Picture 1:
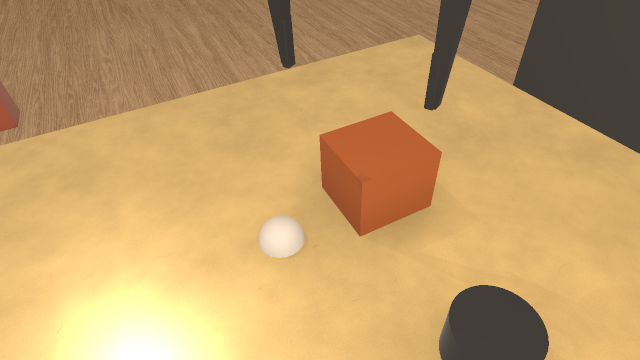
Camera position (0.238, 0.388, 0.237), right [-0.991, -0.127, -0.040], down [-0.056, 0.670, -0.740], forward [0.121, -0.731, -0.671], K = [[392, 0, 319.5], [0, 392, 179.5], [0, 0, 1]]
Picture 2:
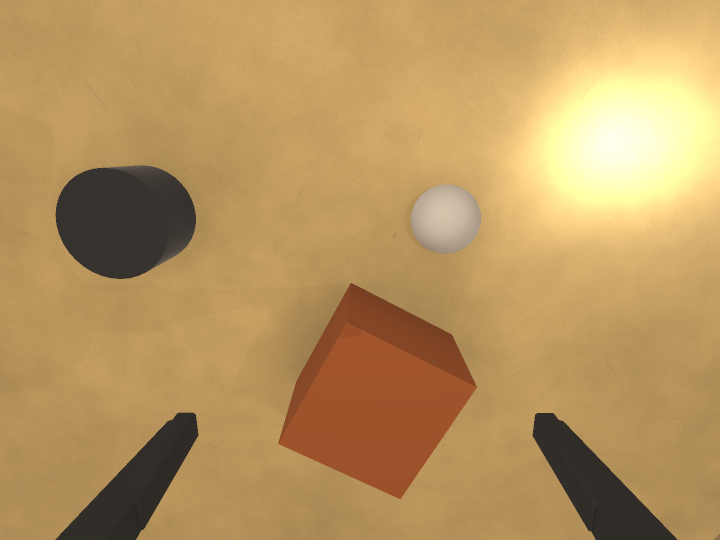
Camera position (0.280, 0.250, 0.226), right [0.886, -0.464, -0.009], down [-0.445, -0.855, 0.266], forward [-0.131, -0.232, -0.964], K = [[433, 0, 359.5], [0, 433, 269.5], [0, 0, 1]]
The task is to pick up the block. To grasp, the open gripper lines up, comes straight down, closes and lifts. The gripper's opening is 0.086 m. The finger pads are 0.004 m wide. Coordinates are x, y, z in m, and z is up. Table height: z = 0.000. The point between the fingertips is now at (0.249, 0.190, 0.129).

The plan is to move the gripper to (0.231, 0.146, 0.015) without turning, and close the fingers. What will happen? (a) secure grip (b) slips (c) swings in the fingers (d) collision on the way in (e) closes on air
a

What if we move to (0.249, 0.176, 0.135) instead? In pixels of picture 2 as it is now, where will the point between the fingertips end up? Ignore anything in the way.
(389, 478)

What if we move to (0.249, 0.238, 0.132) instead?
(266, 266)
